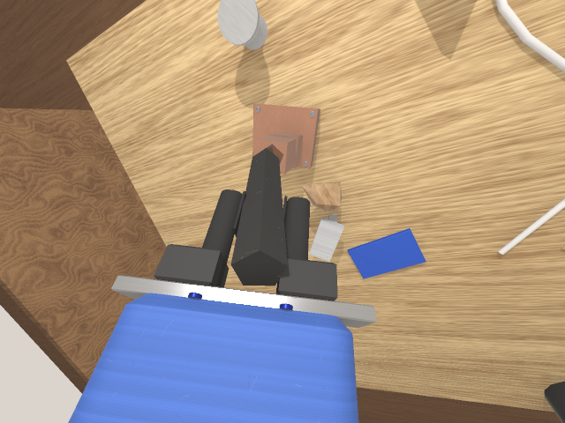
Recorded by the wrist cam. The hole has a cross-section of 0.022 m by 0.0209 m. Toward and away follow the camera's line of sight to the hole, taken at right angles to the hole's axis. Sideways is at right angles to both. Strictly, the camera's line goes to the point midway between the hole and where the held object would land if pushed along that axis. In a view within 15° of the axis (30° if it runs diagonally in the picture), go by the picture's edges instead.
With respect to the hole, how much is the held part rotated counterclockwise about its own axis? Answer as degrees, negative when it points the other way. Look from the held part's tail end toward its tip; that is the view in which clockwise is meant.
0
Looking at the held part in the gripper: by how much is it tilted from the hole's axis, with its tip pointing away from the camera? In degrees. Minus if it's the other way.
+11
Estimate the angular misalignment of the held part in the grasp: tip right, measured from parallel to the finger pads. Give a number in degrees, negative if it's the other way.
-7
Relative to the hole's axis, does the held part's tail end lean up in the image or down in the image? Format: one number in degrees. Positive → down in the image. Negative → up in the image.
+18
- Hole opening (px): (271, 157)
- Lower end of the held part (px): (265, 161)
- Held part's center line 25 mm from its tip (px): (265, 174)
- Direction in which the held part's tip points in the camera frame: [-0.04, -0.57, 0.82]
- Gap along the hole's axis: 16 mm
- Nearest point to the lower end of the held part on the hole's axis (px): (265, 160)
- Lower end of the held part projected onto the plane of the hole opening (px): (271, 158)
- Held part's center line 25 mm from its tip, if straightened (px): (254, 167)
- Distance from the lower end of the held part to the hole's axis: 1 mm
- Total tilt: 21°
